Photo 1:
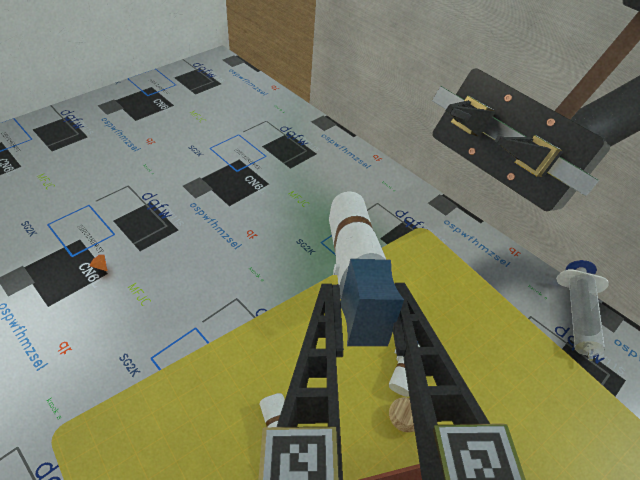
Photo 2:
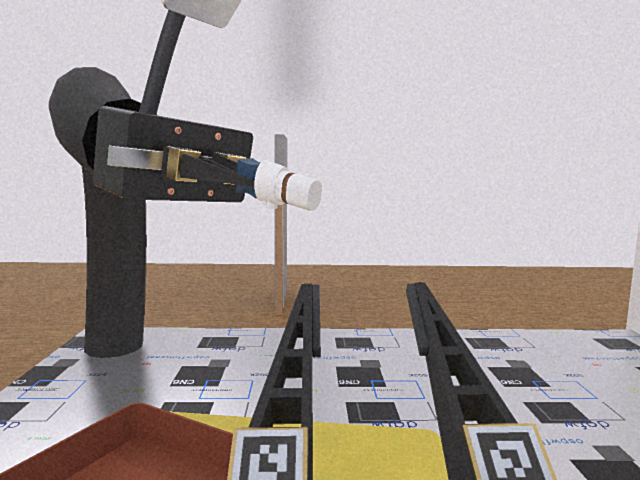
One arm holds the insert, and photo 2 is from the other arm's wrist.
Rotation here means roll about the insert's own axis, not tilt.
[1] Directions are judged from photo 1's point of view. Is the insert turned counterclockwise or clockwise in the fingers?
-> Clockwise
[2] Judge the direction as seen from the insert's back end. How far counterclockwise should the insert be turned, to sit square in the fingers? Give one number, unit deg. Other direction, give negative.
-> 7.8
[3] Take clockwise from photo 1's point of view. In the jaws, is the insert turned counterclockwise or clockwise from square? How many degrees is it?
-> 7.8 degrees clockwise
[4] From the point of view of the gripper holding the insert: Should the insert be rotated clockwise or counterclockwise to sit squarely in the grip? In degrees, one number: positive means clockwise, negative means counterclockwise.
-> -7.8
